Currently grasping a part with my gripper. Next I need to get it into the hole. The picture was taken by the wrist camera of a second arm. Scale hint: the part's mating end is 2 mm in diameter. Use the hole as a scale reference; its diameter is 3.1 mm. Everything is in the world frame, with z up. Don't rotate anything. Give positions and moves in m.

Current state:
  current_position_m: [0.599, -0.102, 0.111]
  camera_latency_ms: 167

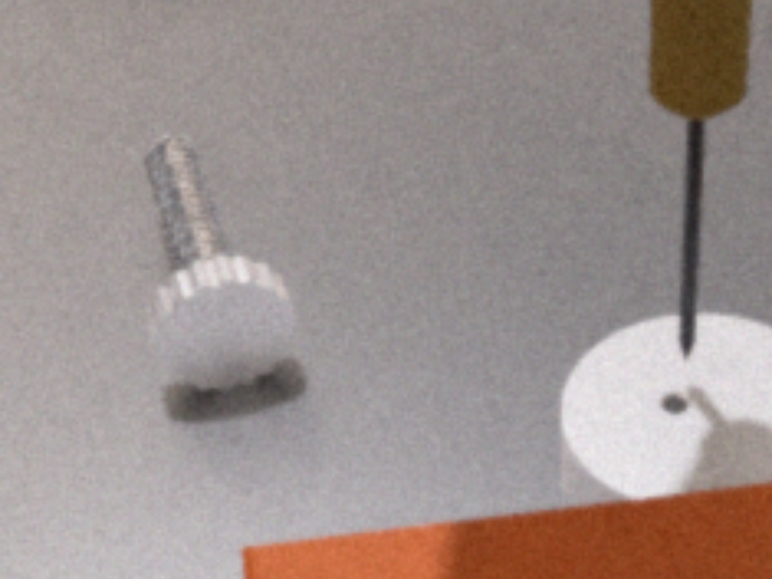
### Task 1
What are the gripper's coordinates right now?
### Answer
[0.599, -0.102, 0.111]
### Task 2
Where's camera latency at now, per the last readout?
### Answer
167 ms
